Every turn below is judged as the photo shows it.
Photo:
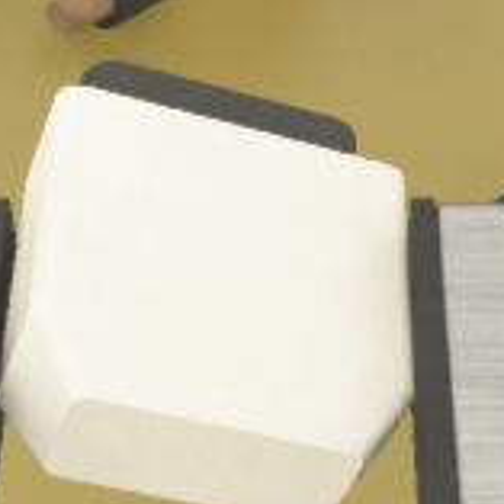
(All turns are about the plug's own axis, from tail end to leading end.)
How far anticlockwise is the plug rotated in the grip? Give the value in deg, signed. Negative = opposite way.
-20
